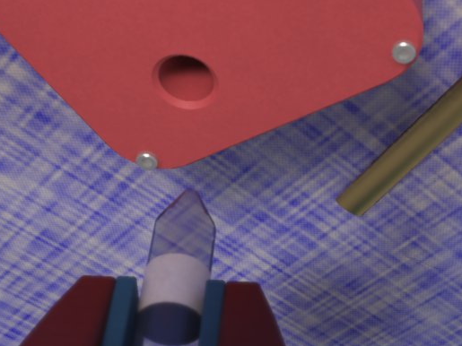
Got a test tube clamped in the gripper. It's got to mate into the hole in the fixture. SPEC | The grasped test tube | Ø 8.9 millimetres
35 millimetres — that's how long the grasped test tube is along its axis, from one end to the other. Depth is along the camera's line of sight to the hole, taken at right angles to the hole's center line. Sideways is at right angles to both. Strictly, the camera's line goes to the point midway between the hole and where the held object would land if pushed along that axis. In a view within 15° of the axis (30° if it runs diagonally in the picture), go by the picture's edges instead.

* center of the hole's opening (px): (185, 82)
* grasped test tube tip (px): (191, 193)
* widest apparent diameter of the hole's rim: 58 px
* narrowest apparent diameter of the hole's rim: 44 px
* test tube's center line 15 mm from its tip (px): (180, 262)
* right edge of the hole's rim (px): (212, 90)
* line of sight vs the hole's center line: 38.0 degrees
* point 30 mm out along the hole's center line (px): (154, 192)
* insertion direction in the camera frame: [0.00, -0.74, 0.67]
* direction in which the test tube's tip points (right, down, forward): [-0.07, -0.71, 0.70]
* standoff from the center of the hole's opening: 34.8 mm
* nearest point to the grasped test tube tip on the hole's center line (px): (148, 213)
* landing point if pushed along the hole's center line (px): (222, 62)
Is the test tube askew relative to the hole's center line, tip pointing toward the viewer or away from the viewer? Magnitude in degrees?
away, 3.7 degrees
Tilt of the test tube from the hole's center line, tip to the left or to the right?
left
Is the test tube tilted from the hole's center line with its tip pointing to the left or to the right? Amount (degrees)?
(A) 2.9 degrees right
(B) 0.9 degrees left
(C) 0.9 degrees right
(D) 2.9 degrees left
D
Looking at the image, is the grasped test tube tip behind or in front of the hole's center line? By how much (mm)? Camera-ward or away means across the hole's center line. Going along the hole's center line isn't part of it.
in front, 6.8 mm
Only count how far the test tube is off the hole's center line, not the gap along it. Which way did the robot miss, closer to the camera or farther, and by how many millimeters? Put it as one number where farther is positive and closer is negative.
-6.8 mm
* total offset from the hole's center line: 8.7 mm
